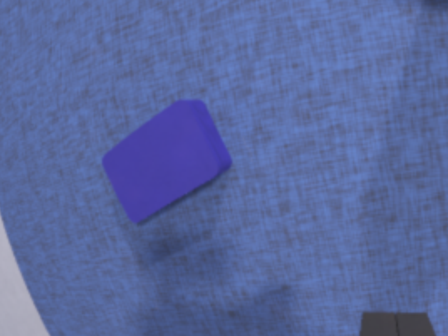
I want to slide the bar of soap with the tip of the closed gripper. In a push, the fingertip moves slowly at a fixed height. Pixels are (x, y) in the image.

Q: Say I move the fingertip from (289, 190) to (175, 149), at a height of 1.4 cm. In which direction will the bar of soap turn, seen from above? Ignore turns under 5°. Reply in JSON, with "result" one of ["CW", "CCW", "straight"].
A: {"result": "CCW"}
